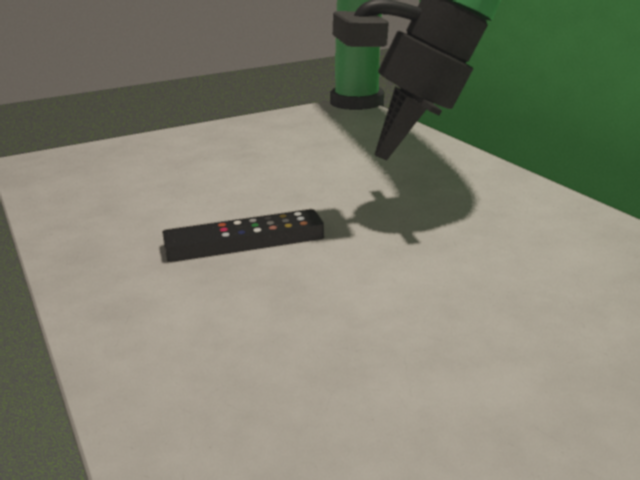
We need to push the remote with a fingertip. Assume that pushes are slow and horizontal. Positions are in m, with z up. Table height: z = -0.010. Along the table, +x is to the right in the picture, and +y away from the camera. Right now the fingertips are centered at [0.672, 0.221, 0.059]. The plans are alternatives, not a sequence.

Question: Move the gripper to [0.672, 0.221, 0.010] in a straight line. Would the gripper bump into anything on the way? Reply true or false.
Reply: false

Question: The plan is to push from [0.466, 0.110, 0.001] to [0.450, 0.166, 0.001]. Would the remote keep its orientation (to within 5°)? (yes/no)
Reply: no

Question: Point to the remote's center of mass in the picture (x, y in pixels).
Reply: [244, 234]

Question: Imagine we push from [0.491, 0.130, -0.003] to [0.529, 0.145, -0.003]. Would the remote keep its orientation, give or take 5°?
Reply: Yes.

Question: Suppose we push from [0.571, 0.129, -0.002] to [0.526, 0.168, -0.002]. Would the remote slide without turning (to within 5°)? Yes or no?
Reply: Yes

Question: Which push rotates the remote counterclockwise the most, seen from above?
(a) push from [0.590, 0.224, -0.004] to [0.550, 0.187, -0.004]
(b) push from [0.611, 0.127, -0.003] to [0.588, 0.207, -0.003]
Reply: (b)

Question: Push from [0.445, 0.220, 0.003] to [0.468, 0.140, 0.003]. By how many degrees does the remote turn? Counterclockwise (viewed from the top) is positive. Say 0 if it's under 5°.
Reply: 21

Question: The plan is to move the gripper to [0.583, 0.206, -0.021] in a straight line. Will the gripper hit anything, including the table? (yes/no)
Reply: yes

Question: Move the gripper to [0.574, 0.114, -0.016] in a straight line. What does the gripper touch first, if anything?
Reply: The table

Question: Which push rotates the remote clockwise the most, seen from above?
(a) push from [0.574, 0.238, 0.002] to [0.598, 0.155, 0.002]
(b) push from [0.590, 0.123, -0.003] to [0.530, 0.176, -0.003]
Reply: (a)
